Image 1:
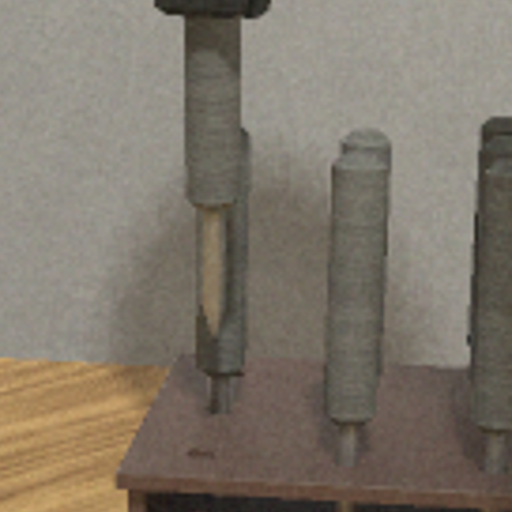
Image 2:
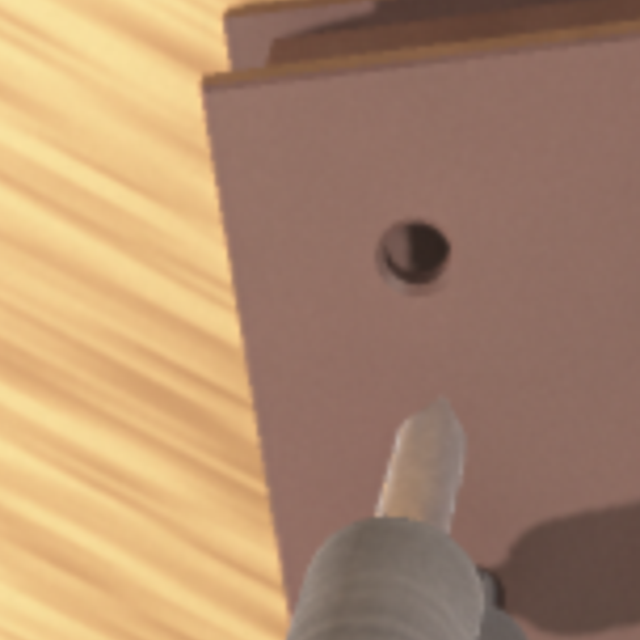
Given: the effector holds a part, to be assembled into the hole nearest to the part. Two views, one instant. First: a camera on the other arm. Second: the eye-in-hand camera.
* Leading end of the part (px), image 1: (214, 337)
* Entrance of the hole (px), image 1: (202, 452)
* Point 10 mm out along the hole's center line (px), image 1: (203, 400)
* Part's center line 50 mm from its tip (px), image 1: (212, 61)
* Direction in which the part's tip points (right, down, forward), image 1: [-0.02, 0.93, 0.37]
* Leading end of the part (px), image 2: (442, 401)
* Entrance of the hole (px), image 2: (417, 257)
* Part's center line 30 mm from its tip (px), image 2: (385, 633)
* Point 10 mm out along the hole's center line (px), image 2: (413, 311)
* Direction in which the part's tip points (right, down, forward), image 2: [0.15, -0.38, 0.91]
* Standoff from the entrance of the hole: 21.5 mm
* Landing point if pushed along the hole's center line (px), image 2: (448, 275)
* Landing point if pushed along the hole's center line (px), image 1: (212, 450)
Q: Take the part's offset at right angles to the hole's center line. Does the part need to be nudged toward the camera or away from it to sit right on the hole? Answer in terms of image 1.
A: Toward it
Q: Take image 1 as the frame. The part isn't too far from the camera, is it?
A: Yes, it is.
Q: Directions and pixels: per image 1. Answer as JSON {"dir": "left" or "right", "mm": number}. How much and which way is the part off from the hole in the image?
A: {"dir": "right", "mm": 1.8}
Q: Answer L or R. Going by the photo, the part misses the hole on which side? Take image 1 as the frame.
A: R
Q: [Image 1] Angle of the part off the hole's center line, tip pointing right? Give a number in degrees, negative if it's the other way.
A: 1.4
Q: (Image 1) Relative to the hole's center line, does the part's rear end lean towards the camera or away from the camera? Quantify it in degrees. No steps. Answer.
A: Towards, 4.4 deg
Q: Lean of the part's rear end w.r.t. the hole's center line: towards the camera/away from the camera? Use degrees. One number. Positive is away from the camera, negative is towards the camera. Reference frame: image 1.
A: -4.4
